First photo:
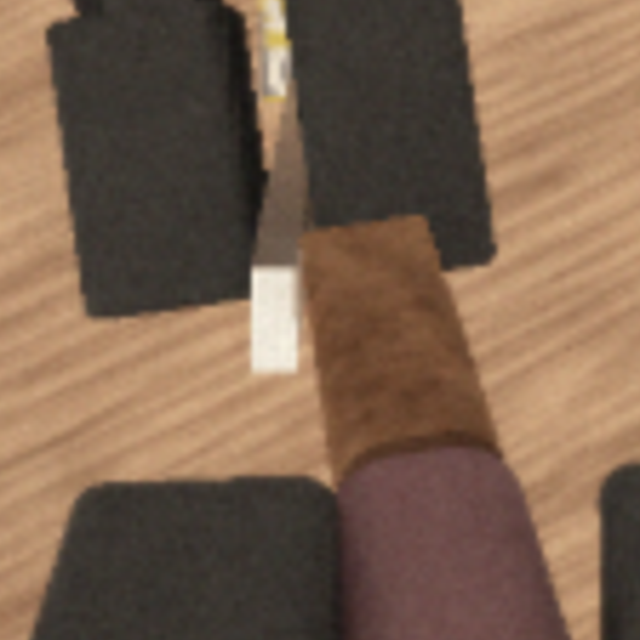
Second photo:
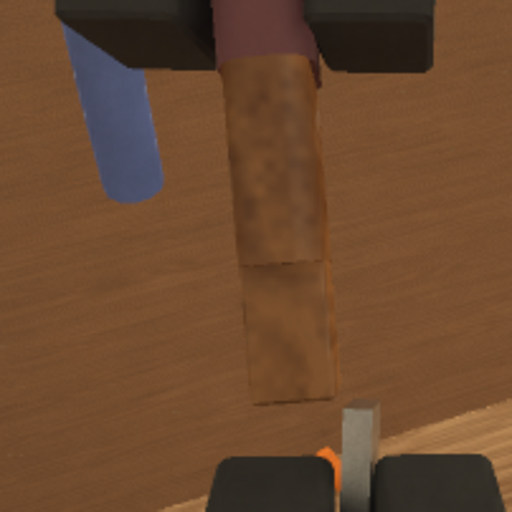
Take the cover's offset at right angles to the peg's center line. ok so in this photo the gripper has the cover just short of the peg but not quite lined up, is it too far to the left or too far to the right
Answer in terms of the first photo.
too far to the right

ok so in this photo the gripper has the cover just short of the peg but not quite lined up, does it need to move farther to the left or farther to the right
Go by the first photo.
farther to the left

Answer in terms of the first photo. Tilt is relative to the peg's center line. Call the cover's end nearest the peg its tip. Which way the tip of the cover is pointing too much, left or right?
It points too much to the left.

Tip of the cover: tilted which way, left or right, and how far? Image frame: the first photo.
6.9° to the left

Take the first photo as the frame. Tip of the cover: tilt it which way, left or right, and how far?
6.9° to the right

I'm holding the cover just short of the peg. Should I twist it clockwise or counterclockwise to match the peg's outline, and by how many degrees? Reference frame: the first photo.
Clockwise, 6.9 degrees.

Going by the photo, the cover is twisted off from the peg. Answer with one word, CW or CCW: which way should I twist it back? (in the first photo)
CW

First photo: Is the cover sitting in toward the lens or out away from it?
in

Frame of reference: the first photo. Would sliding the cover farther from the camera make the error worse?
No

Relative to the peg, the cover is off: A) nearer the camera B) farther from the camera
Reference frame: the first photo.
A
